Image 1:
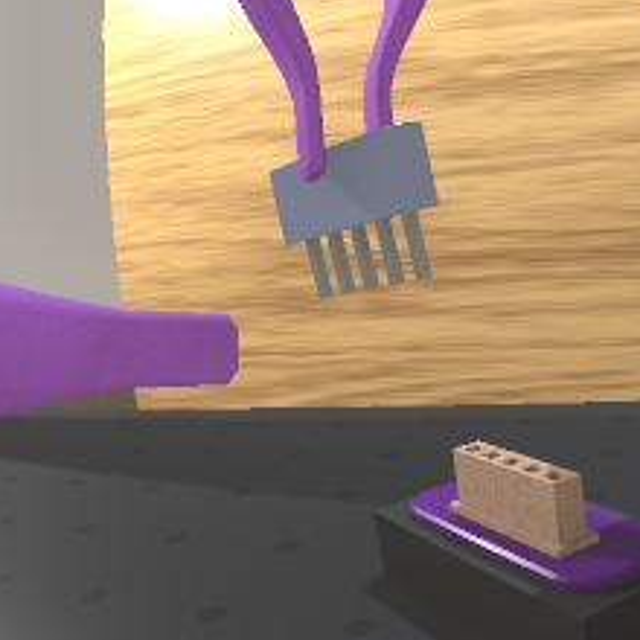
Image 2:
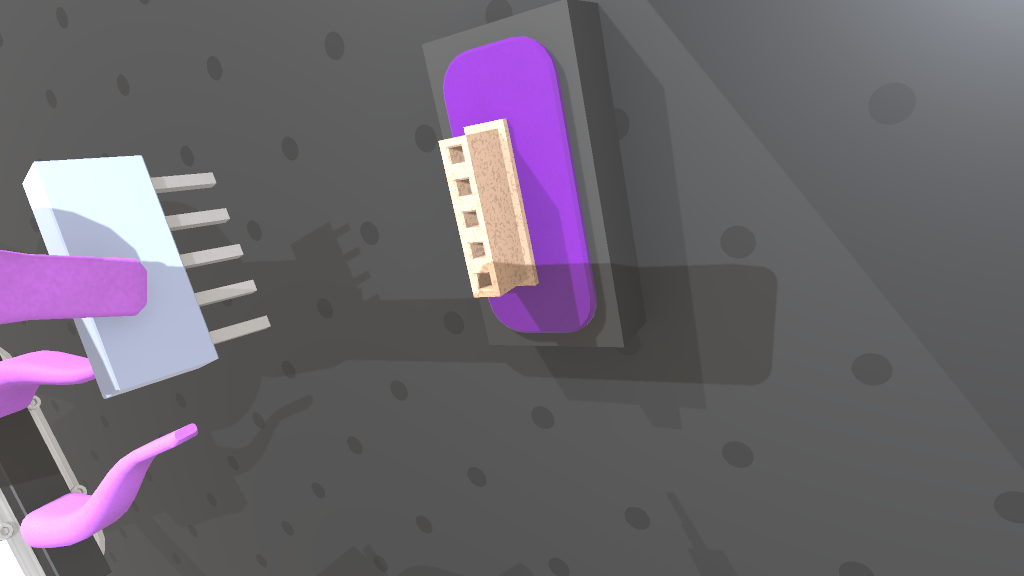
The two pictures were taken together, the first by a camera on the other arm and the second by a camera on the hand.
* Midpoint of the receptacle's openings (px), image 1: [512, 460]
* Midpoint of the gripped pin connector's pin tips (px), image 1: [372, 288]
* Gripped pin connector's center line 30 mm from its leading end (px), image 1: [340, 151]
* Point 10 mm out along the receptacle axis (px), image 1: [508, 420]
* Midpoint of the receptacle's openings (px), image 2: [470, 220]
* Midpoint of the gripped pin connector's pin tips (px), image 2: [239, 251]
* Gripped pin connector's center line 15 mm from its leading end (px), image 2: [165, 265]
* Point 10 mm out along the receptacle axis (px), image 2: [446, 230]
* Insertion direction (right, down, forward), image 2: [0.49, -0.32, 0.81]
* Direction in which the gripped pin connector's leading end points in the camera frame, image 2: [0.61, -0.23, 0.76]
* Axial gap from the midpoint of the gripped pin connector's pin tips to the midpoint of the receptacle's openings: 0.0445 m
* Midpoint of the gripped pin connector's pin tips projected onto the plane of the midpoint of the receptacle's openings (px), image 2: [380, 205]
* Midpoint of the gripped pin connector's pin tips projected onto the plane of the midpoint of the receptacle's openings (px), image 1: [396, 486]
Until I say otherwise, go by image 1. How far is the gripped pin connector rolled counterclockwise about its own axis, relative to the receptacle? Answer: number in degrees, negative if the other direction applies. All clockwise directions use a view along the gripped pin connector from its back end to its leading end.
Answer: 16
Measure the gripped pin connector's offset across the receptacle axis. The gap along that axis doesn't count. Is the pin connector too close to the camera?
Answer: Yes.
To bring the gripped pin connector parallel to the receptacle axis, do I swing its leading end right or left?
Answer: Left
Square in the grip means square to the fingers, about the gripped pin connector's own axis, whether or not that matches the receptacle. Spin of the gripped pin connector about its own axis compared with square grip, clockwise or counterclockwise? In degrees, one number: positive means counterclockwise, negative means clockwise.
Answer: 19
